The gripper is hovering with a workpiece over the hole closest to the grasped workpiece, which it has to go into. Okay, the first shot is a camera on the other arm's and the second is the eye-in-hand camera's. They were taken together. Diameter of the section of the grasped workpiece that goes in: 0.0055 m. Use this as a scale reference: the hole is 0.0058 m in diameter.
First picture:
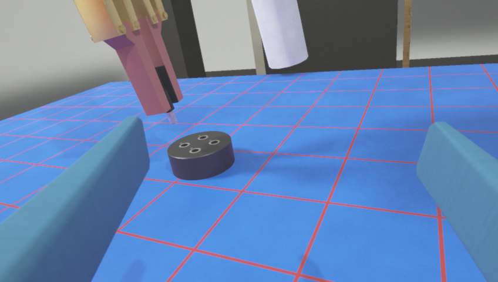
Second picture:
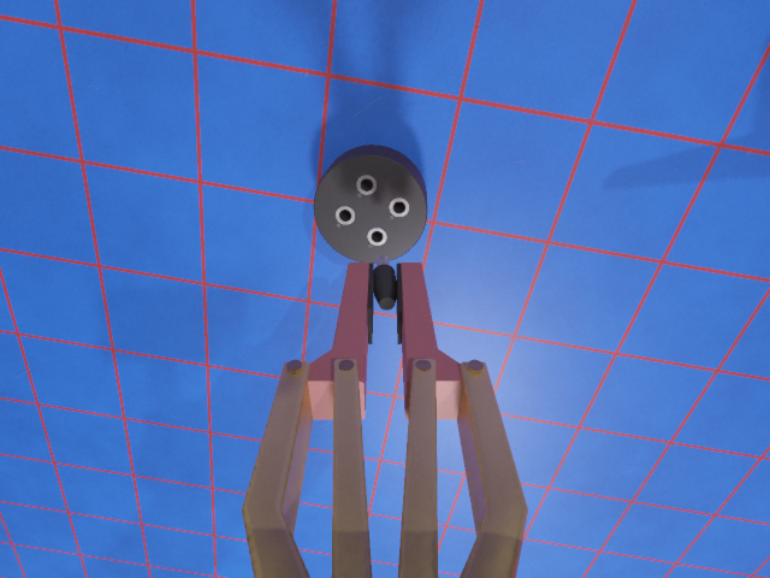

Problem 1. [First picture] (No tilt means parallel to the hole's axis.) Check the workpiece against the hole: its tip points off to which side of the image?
Right

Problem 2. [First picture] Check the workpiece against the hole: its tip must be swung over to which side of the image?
Left

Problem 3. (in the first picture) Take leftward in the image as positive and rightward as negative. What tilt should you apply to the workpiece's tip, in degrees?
9.2°

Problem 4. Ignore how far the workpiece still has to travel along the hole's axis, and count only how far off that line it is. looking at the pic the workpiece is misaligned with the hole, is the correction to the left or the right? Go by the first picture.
to the right

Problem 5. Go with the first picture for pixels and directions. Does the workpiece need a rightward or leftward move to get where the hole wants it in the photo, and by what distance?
Rightward, 3.3 mm

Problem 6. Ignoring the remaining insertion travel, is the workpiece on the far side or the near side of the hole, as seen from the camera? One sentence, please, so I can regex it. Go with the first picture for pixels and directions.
It is on the near side.

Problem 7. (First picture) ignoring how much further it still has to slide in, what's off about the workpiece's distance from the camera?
it's too close
